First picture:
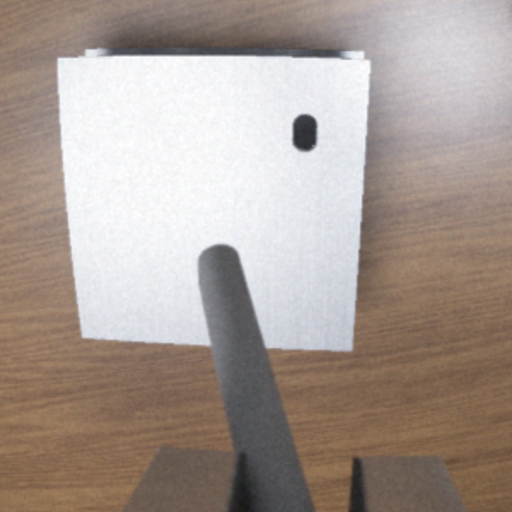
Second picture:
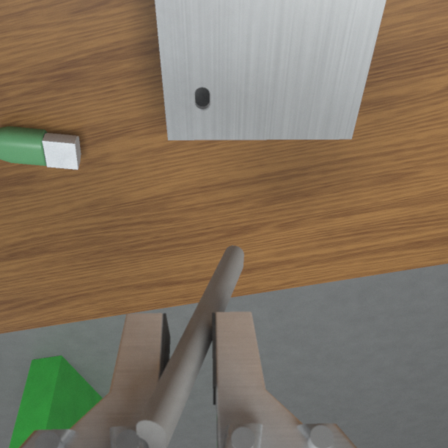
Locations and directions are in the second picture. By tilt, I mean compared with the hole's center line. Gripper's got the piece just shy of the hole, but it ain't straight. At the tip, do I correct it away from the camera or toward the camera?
Toward
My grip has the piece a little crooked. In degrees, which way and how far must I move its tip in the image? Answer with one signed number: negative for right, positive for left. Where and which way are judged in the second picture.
16°
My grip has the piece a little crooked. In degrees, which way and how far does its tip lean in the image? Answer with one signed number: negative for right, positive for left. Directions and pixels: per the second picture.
-16°
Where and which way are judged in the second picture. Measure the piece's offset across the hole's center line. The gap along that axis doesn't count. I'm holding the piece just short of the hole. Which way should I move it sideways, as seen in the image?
Left.
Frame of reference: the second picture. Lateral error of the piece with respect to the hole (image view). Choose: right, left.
Right
